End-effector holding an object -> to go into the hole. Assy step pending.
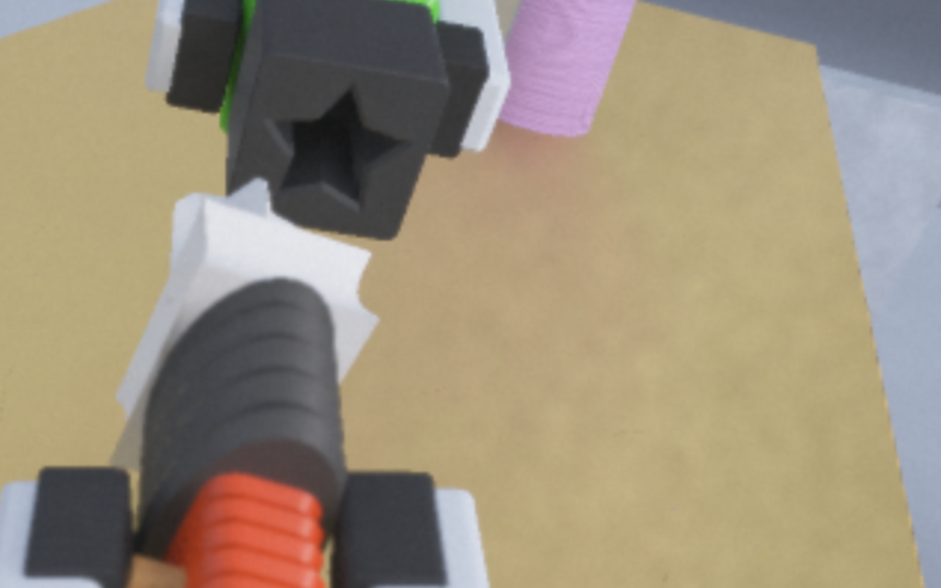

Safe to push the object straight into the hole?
Not yet. Turn the object 10° counterclockwise, as seen from its tail end. Move the object 16 mm right and 6 mm away from the camera. Then push it straight in.
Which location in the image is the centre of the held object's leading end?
(236, 221)
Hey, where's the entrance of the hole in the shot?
(332, 152)
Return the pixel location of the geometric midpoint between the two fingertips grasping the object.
(232, 523)
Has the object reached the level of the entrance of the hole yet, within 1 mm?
No
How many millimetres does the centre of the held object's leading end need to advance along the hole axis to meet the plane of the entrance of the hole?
27 mm
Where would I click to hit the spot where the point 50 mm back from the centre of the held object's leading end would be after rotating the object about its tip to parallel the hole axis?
(233, 446)
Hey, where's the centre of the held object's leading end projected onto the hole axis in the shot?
(340, 245)
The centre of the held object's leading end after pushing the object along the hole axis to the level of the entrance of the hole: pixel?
(237, 130)
